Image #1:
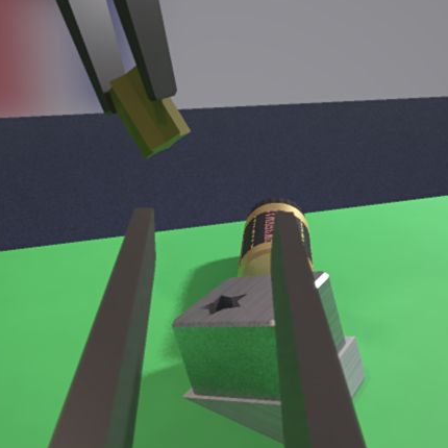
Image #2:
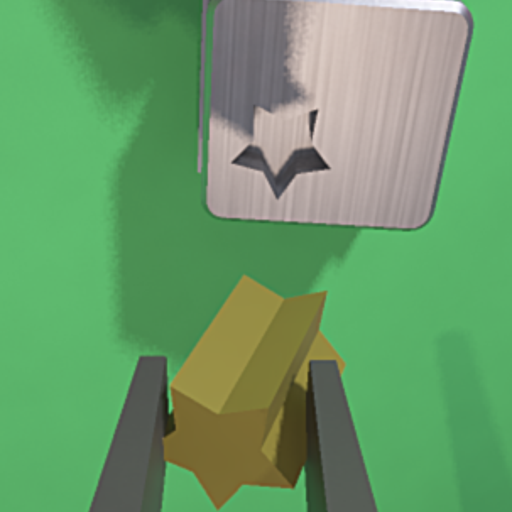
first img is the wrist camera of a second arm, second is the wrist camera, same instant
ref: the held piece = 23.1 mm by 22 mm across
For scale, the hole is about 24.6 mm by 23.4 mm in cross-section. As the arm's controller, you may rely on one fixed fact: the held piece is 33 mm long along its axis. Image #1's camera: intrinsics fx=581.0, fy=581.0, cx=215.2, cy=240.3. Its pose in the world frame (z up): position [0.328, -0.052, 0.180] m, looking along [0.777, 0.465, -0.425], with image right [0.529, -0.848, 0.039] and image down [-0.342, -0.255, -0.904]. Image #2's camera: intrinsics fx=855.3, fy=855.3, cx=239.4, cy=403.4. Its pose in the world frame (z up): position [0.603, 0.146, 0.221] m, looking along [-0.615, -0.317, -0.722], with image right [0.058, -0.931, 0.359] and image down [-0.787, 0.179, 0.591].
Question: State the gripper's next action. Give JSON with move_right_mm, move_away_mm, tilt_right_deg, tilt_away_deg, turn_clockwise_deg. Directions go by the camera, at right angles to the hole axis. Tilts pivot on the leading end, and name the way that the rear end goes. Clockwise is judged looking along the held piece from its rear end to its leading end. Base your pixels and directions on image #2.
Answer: {"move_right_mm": 2.1, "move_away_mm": -2.2, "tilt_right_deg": 18, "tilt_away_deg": 2, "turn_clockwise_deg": 2}
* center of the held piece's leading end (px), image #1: (167, 144)
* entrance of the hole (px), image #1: (222, 303)
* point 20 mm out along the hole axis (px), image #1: (210, 263)
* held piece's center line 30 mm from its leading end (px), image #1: (130, 83)
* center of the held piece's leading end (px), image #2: (282, 332)
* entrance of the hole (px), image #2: (282, 150)
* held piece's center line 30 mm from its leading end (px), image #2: (223, 440)
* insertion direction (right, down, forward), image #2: [0.01, -0.62, 0.79]
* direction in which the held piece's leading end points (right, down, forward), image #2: [0.32, -0.58, 0.75]
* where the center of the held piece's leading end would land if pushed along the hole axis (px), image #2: (273, 159)
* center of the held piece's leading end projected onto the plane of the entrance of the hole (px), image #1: (216, 306)

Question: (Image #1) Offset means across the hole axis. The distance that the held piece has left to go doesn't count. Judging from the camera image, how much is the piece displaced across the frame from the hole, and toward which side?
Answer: 3 mm toward the left

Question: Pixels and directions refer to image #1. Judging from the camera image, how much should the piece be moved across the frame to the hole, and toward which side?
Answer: 3 mm toward the right

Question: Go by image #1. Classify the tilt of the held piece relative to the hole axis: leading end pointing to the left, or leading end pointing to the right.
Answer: right

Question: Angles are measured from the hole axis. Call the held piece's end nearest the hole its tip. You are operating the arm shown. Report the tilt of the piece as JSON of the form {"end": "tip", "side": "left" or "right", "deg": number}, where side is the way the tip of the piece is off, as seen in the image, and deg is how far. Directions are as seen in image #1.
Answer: {"end": "tip", "side": "right", "deg": 14}
